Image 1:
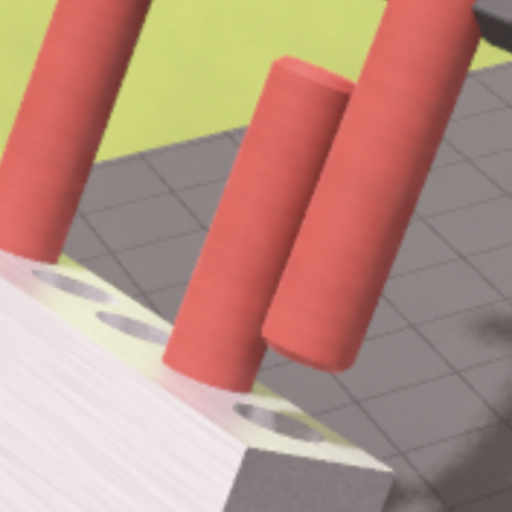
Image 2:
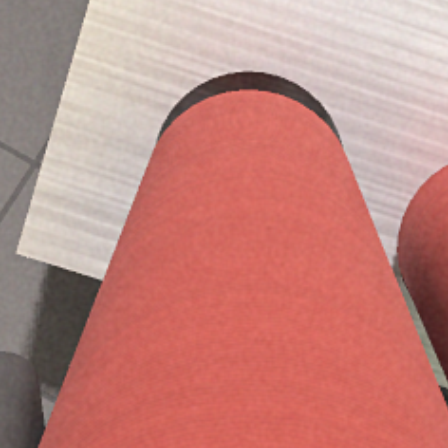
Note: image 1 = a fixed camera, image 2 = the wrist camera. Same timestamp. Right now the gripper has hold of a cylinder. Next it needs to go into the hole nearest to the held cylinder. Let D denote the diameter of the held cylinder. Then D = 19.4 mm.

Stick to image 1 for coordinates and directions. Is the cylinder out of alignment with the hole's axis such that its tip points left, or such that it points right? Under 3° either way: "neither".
neither
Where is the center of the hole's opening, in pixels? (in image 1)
(278, 423)
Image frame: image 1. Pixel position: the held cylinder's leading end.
(303, 358)
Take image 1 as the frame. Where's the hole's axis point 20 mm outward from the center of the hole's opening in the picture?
(314, 331)
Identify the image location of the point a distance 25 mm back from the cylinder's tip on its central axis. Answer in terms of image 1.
(348, 242)
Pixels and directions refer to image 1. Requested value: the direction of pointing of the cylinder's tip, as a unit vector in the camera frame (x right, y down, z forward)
[-0.38, 0.91, 0.16]
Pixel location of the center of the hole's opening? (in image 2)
(248, 168)
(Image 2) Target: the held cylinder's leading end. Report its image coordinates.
(248, 192)
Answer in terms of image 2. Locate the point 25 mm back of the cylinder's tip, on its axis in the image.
(248, 247)
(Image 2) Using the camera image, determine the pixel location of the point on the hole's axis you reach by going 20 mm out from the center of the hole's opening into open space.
(249, 203)
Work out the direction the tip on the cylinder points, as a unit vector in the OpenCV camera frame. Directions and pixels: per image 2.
[0.00, -0.26, 0.97]
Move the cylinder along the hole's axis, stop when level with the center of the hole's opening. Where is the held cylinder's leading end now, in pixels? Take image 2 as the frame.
(248, 168)
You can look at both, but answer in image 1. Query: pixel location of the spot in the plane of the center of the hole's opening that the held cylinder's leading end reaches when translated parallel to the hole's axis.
(278, 423)
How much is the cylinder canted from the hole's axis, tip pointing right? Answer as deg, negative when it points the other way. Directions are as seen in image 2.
0
